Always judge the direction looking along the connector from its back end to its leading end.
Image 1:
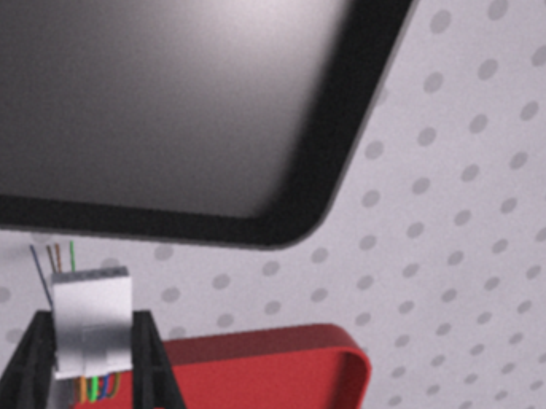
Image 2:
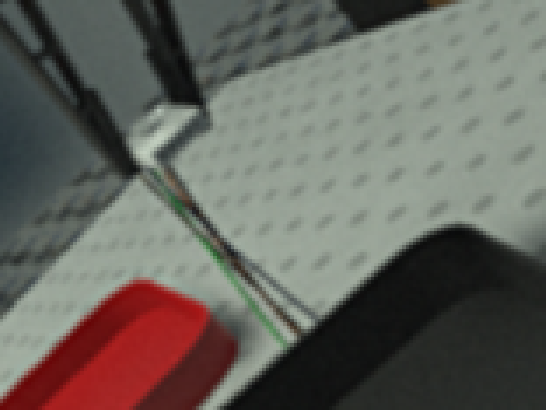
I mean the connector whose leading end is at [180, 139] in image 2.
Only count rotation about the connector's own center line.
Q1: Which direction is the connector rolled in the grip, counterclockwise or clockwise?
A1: clockwise
